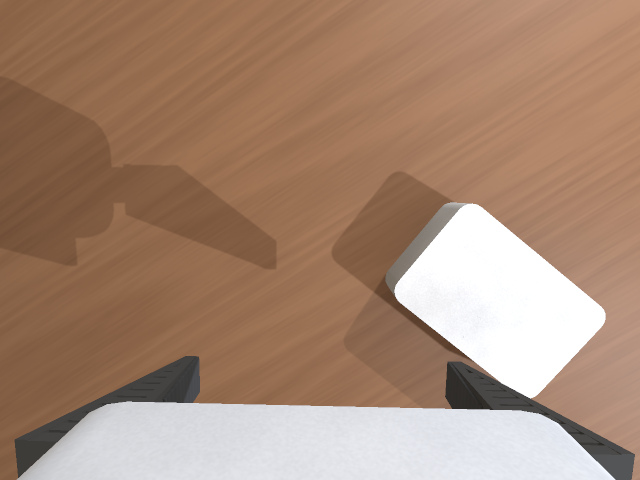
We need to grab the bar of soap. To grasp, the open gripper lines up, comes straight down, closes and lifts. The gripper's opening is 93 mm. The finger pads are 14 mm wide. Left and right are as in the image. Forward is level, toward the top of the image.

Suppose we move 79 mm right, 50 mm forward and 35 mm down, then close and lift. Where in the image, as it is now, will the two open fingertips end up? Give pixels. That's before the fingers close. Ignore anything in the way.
(395, 233) and (601, 236)

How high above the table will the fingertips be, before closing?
31 mm

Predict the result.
The fingers miss it, and close on air.
